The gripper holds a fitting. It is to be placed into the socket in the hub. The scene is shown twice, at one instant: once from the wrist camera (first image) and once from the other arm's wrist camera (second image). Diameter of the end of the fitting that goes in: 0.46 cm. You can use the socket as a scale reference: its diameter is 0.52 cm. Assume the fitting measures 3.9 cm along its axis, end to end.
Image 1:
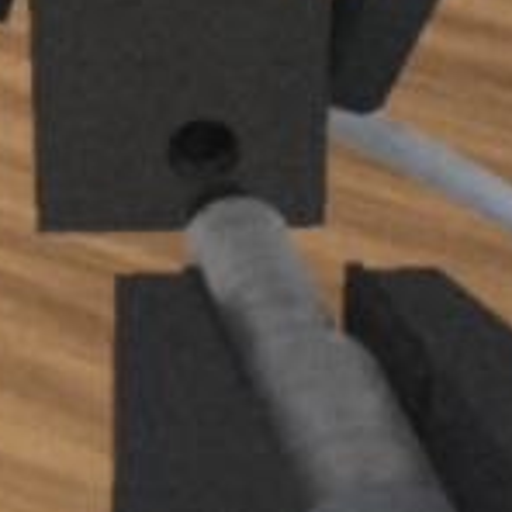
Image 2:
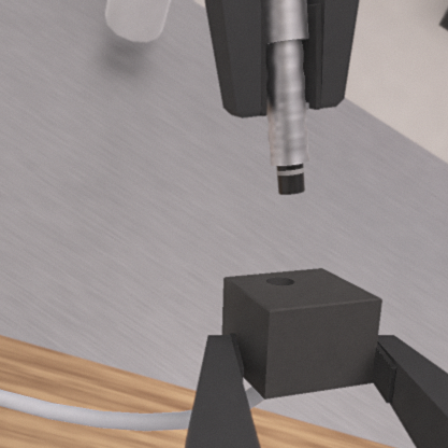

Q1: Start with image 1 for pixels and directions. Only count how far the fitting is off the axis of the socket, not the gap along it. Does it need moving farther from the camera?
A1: Yes.
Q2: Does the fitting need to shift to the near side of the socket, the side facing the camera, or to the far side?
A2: far
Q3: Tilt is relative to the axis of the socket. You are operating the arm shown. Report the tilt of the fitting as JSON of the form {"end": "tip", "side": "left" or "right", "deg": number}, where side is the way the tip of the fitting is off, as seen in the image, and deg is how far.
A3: {"end": "tip", "side": "left", "deg": 6}
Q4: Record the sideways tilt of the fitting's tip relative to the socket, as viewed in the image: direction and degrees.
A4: Left, 6°
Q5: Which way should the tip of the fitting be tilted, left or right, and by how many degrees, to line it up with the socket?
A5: Right, 6 degrees
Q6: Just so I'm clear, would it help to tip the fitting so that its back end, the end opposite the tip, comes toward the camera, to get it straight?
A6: Yes
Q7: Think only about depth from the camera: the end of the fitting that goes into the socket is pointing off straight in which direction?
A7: Toward the camera
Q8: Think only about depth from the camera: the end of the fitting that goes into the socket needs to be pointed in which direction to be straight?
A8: Away from the camera
